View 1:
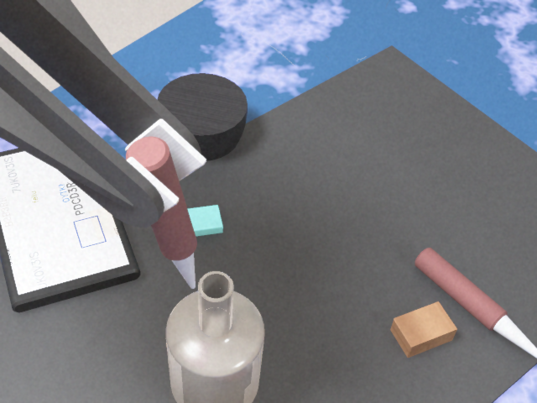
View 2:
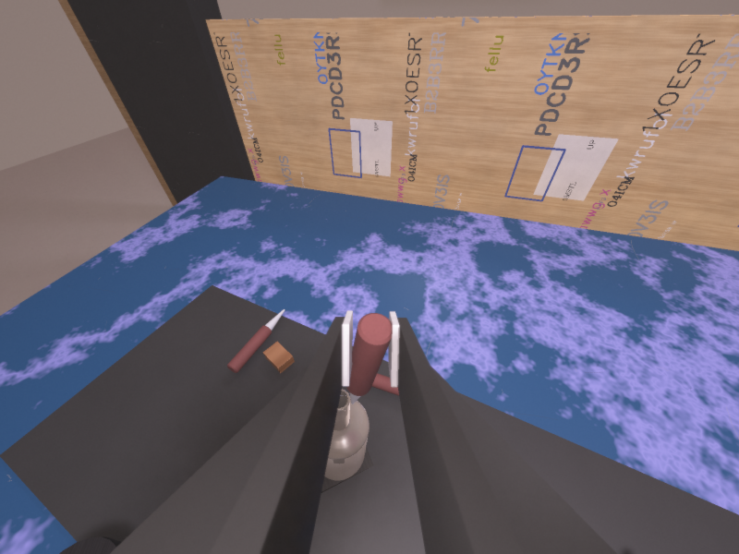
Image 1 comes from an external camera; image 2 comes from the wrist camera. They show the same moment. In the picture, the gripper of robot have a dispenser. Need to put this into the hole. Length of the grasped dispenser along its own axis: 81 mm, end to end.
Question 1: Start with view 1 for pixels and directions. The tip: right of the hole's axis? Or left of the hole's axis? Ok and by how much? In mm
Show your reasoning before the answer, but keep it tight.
Tip at (192, 286), hole at (215, 285)
Gap along the axis ≈ 8.3 mm
Pushed straight in, it lands at (193, 297)
Its miss has a component of 22.6 px left
Scale that way ≈ 2.68 px/mm
Offset = 22.6 / 2.68 = 8.4 mm
So: left, 8.4 mm
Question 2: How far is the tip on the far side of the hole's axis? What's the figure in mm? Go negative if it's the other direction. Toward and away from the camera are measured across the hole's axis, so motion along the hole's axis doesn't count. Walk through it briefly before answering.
View 1: tip at (192, 286), hole at (215, 285)
View 2: tip at (352, 402), hole at (338, 399)
Let g be the gap along the axis, d the offset away from view 1's camera, and s the offset to the right in view 1
s ≈ -8.5 mm
In view 1 it looks -0.2 mm out along the axis: 0.49 g + 0.87 d + 0.02 s = -0.2
In view 2 it looks -2.1 mm out along the axis: 0.42 g - 0.34 d + 0.84 s = -2.1
Solving: g = 8.2 mm, d = -4.7 mm
So: -4.7
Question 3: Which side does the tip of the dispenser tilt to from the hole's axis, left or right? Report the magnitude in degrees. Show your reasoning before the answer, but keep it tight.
Tip at (192, 286)
50 mm back along its center line: (167, 211)
If it were straight, that would be at (190, 208)
The difference has a component of 22.8 px left
At about 3.2 px/mm, that's 22.8 / 3.2 = 7.1 mm
Its tail end leans asin(7.1 / 50) = 8° that way, so its tip points right
So: right, 8 degrees
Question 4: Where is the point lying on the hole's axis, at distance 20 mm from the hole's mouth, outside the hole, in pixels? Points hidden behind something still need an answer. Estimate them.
(216, 258)
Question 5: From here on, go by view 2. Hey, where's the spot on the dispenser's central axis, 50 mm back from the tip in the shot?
(364, 364)
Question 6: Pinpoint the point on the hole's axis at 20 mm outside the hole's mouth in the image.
(338, 382)
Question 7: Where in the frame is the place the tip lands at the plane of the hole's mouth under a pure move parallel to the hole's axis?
(352, 408)
